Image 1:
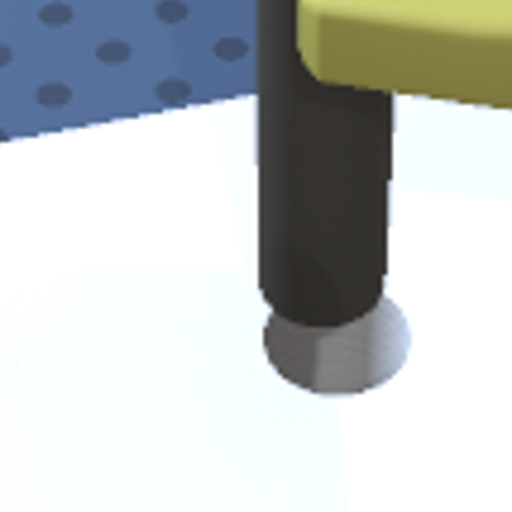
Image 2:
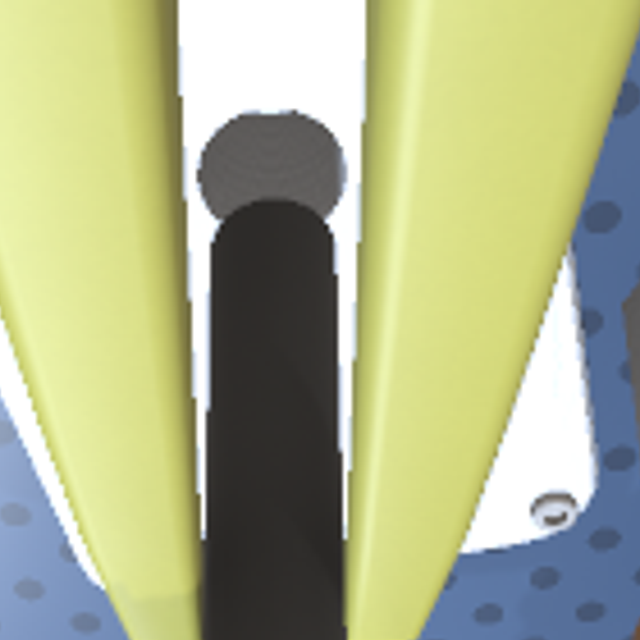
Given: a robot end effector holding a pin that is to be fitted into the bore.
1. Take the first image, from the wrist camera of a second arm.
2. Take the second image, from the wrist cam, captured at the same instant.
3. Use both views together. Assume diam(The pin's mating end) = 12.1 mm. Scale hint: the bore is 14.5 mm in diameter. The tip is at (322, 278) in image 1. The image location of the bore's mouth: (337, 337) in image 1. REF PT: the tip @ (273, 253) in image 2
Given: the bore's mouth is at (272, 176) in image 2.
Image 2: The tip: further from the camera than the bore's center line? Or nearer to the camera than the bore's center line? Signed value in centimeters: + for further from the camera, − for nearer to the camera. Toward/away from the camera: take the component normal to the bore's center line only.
0.16

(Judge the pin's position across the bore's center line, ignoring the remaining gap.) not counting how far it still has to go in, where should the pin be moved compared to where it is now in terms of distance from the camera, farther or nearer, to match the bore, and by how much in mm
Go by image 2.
nearer, 1.6 mm

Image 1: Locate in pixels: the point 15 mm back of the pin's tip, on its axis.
(324, 171)

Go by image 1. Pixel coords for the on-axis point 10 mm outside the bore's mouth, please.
(339, 271)

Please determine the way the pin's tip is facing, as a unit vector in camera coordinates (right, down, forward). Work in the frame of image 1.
[-0.05, 0.71, 0.70]

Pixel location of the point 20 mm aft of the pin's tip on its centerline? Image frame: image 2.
(273, 405)

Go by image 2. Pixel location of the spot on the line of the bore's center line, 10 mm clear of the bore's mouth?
(272, 246)

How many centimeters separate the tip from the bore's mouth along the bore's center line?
0.90 cm

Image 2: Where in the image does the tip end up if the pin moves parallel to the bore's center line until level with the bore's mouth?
(272, 190)

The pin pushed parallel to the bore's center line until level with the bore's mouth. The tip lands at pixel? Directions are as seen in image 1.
(321, 338)
